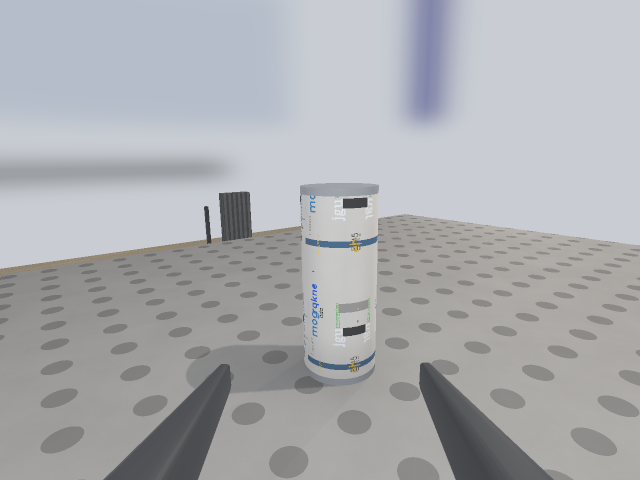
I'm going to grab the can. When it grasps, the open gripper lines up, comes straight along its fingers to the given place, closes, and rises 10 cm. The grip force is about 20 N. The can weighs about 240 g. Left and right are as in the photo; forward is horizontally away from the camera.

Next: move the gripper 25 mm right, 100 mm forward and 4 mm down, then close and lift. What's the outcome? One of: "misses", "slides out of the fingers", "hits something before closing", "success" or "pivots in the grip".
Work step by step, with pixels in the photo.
Open fingertips: (304, 293) and (415, 292)
Their height above the table: 63 mm
Way in: clear.
The fingers overlap it by 10 mm from their tips.
They meet a corner or a slope.
That's too steep for friction to hold.
Answer: slides out of the fingers

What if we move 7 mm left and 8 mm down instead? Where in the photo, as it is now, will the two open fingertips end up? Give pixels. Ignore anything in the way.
(214, 393) and (401, 391)

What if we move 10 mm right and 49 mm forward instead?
(272, 321) and (413, 320)

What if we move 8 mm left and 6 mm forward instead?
(213, 367) and (395, 366)

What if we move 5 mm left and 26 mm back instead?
(195, 423) and (426, 422)

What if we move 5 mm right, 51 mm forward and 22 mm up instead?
(261, 280) and (404, 279)

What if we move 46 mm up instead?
(222, 263) and (425, 261)

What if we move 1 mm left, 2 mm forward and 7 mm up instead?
(226, 356) and (415, 355)

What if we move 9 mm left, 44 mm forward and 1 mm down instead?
(234, 328) and (378, 326)
